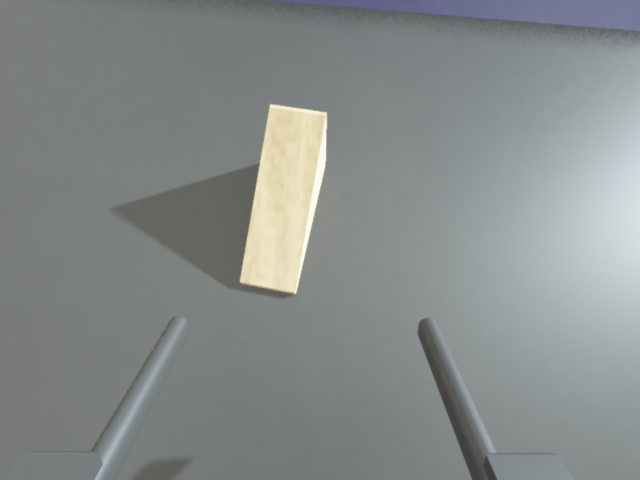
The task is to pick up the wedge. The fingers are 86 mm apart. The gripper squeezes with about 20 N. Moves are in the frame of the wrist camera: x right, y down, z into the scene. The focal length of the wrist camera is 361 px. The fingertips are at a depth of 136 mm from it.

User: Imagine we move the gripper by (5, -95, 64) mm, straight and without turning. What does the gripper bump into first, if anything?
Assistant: Nothing
